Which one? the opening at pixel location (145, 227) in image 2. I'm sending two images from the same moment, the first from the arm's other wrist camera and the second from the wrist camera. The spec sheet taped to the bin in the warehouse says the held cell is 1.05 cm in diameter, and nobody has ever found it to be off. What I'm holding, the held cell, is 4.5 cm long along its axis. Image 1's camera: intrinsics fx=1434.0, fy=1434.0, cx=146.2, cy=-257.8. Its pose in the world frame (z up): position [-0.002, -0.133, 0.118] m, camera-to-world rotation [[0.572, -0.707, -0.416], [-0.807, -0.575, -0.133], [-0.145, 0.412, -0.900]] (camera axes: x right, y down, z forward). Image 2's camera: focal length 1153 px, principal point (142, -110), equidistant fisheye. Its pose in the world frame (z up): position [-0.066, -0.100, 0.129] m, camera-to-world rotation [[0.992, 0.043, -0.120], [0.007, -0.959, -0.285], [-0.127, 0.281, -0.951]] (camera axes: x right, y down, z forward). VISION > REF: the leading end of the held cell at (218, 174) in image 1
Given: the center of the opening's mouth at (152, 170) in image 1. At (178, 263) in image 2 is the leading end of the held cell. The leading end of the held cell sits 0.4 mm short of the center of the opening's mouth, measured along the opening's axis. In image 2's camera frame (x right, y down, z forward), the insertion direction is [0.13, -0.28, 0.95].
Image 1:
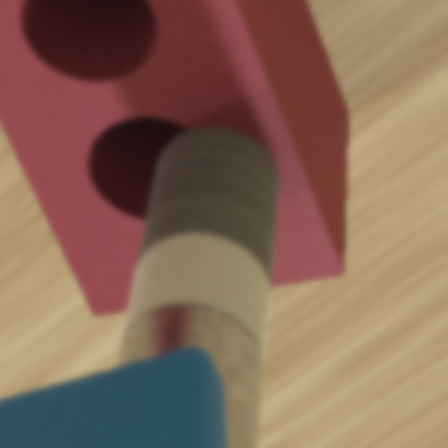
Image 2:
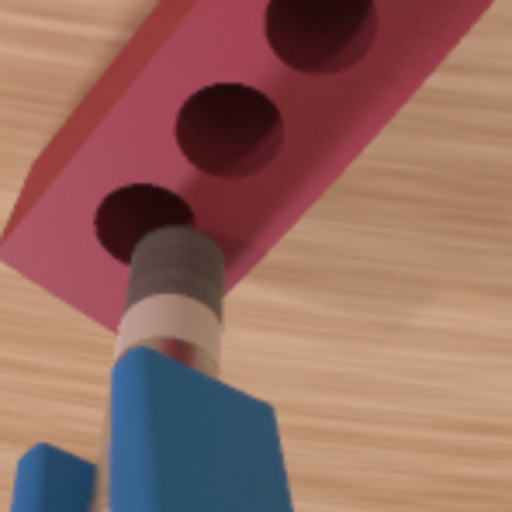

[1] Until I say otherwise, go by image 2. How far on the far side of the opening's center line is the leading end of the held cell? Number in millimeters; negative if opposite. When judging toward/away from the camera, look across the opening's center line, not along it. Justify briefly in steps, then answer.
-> Image 2: tip at (178, 263), opening at (145, 227)
Image 1: tip at (218, 174), opening at (152, 170)
Let g be the gap along the axis, d the offset away from image 2's camera, and s the offset to the right in image 2
s ≈ 4.4 mm
In image 2 it looks 3.1 mm out along the axis: 0.56 g + 0.83 d - 0.03 s = 3.1
In image 1 it looks 5.5 mm across the axis (right is positive): 0.82 d + 0.57 s = 5.5
Solving: g = 0.4 mm, d = 3.6 mm
=> 3.6
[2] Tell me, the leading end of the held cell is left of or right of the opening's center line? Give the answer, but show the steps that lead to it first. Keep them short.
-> Tip at (178, 263), opening at (145, 227)
Gap along the axis ≈ 0.4 mm
Pushed straight in, it lands at (178, 261)
Its miss has a component of 39.4 px right
Scale that way ≈ 8.98 px/mm
Offset = 39.4 / 8.98 = 4.4 mm
=> right
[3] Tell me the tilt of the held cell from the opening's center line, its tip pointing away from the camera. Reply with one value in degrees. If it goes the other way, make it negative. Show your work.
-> Tip at (178, 263)
10 mm back along its center line: (172, 315)
If it were straight, that would be at (168, 316)
The difference has a component of 2.1 px closer to the camera
At about 7.41 px/mm, that's 2.1 / 7.41 = 0.3 mm
Its tail end leans asin(0.3 / 10) = 2° that way, so its tip points farther from the camera
=> 2
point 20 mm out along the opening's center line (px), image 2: (119, 338)
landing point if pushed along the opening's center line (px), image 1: (218, 171)
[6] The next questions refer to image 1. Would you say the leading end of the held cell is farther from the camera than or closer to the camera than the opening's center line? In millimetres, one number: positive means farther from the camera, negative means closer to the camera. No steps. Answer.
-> -1.3
